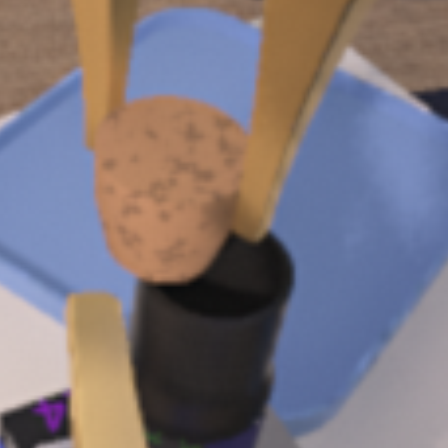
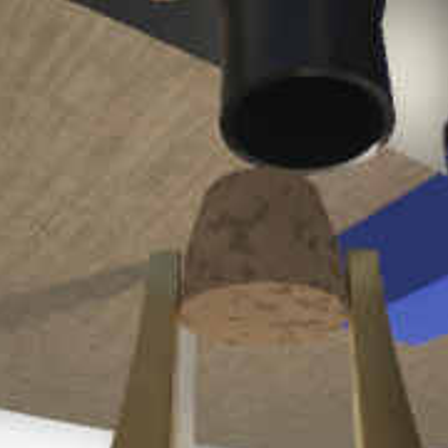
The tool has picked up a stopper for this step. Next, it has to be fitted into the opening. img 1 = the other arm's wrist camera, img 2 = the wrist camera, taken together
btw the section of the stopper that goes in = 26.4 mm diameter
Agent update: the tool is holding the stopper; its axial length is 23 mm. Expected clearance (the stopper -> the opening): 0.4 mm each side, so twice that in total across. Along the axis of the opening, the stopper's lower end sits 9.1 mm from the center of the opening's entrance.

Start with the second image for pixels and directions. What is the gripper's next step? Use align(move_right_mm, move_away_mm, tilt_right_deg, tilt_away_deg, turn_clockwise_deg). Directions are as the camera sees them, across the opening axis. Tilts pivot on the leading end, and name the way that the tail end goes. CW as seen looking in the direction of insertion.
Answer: align(8.4, -9.3, 0, 0, 0)
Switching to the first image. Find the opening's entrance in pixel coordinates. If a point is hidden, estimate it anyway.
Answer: (217, 265)
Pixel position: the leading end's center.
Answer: (160, 239)
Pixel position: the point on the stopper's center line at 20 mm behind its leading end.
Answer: (173, 159)
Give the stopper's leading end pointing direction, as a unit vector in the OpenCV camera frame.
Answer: [-0.02, 0.73, 0.69]
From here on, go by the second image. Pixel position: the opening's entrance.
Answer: (307, 126)
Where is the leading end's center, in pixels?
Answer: (262, 199)
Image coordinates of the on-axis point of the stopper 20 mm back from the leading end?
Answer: (263, 302)
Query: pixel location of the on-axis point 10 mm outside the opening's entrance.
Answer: (310, 174)
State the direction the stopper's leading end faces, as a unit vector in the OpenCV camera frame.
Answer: [-0.05, -0.84, 0.54]
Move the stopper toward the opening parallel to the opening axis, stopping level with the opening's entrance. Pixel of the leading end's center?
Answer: (261, 158)
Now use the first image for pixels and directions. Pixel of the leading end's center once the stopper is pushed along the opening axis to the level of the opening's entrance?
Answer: (155, 273)
